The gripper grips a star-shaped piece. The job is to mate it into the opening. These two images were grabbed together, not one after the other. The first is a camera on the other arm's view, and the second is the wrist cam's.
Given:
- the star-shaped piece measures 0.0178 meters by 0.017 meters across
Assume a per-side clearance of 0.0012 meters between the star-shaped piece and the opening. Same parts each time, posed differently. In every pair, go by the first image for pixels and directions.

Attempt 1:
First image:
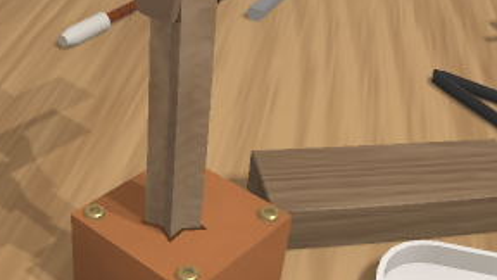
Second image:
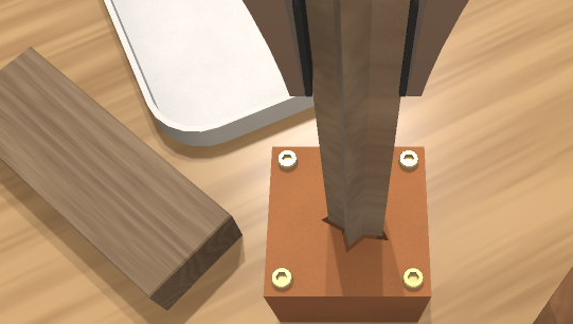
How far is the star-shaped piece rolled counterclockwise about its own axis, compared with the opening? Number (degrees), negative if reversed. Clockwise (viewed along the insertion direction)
0
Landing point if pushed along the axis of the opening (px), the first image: (173, 219)

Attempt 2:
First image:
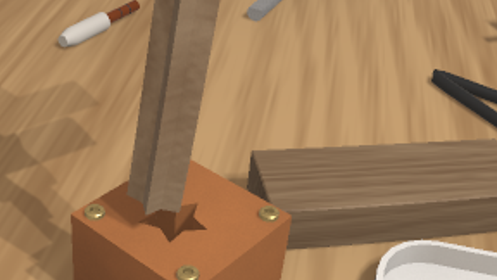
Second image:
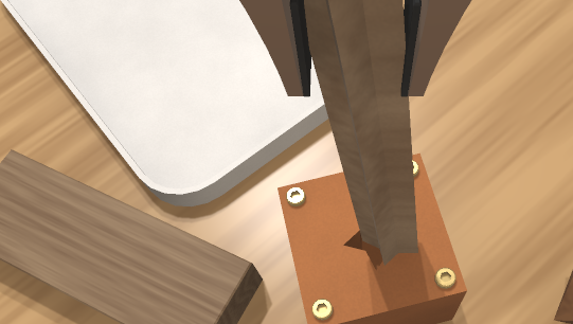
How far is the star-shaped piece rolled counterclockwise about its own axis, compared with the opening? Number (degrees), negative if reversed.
-13
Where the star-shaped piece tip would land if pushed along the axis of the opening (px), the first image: (155, 216)

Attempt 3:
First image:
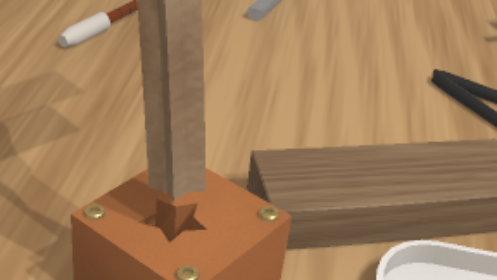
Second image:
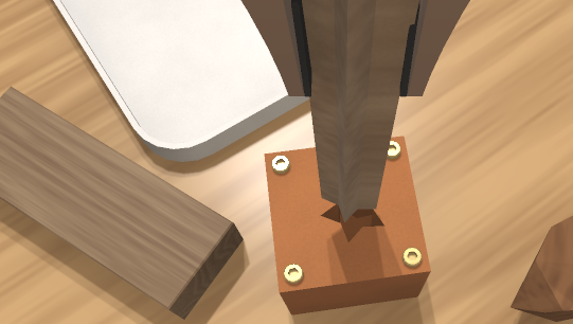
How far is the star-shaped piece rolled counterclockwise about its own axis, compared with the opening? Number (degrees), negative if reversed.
-2
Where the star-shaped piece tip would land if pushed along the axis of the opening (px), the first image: (176, 217)

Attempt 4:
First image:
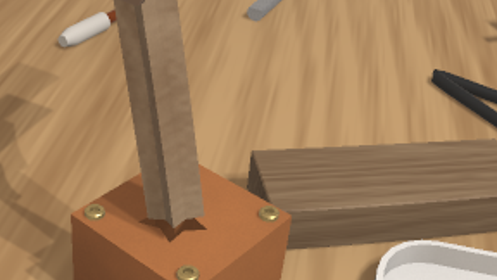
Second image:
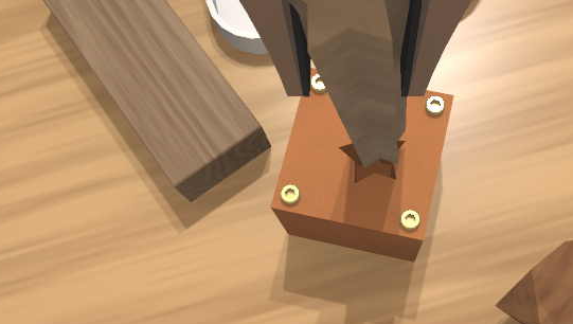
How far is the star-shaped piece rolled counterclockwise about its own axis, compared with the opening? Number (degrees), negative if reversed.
0
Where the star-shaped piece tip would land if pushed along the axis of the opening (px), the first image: (176, 224)

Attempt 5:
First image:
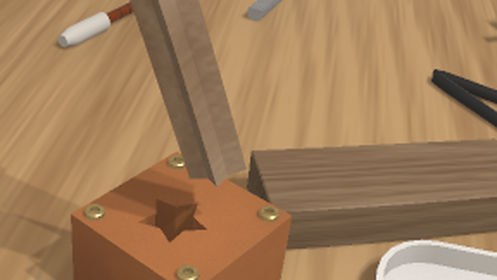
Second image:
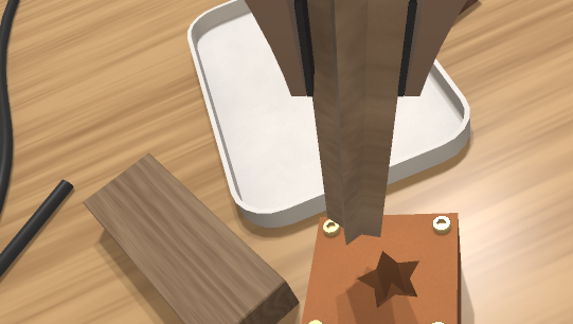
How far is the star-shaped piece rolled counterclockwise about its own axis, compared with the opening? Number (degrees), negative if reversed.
+2
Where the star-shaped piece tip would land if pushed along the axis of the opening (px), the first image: (213, 220)
